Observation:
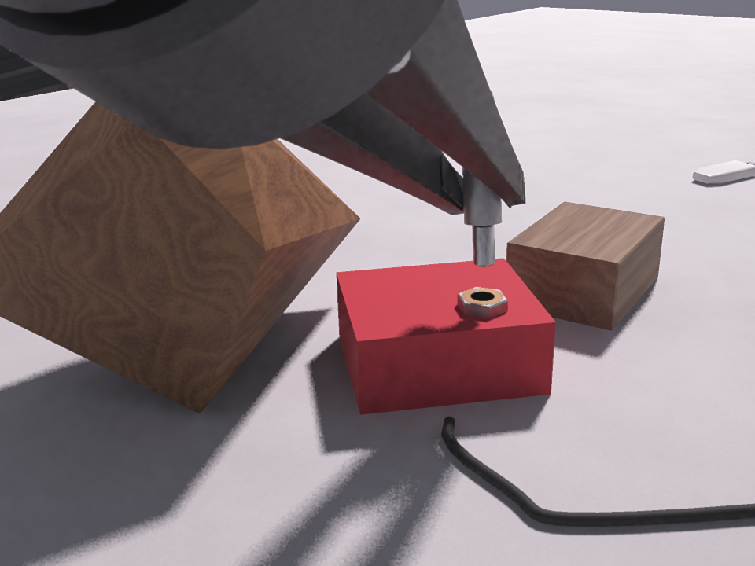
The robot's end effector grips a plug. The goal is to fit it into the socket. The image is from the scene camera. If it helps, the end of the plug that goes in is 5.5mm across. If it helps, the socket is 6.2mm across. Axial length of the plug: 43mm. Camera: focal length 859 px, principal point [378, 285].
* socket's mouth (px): [482, 296]
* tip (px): [484, 266]
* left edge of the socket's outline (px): [470, 296]
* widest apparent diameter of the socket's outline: 24 px
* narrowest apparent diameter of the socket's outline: 10 px
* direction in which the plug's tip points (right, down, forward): [0.05, 0.98, 0.21]
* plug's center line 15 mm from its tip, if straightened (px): [485, 209]
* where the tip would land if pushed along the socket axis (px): [483, 296]
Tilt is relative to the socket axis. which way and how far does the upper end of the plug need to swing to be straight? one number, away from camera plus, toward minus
-11°
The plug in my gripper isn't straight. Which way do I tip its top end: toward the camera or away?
Toward the camera.
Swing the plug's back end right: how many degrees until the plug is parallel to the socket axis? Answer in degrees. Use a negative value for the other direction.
3
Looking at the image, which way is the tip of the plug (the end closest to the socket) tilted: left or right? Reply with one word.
right
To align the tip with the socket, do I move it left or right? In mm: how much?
0 mm
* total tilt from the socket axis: 11°
